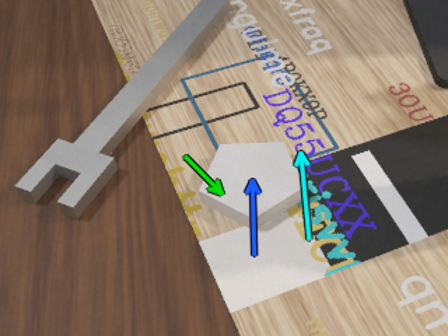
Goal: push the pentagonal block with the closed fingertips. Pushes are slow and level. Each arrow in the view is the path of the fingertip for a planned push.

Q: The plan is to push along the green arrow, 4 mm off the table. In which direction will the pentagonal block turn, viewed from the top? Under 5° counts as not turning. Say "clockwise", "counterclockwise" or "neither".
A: counterclockwise
